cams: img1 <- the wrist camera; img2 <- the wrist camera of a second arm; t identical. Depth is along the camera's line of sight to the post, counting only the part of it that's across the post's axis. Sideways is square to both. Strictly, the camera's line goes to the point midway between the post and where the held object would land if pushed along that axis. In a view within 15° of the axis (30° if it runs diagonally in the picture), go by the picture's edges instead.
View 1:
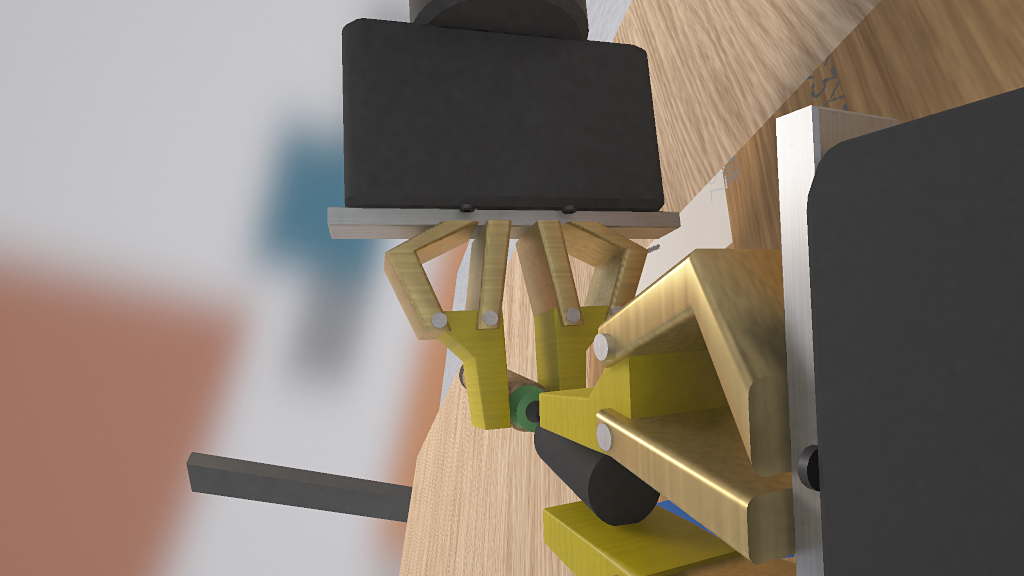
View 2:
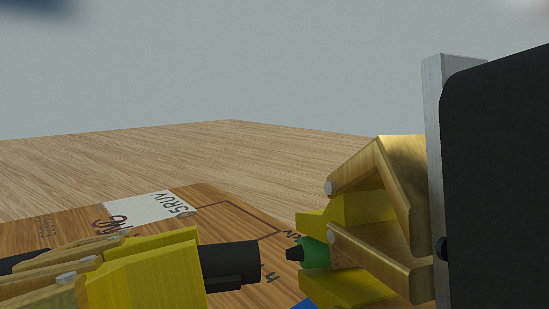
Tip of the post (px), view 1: (542, 415)
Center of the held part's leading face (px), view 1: (562, 436)
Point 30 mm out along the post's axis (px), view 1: (580, 439)
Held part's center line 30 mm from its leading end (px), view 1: (608, 473)
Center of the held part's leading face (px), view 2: (258, 260)
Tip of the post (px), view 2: (286, 254)
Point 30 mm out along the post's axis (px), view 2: (209, 264)
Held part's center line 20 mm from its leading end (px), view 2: (206, 266)
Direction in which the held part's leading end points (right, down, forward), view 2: [0.98, -0.04, 0.21]
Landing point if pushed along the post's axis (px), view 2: (284, 257)
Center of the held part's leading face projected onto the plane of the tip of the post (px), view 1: (549, 428)
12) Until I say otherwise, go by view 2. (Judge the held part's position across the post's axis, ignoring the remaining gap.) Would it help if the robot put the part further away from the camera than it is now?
No
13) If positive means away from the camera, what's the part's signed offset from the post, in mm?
+4.2 mm
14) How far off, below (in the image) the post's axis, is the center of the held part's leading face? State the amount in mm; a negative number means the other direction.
0.8
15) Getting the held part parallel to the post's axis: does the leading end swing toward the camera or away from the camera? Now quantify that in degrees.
Away, 2.3 degrees
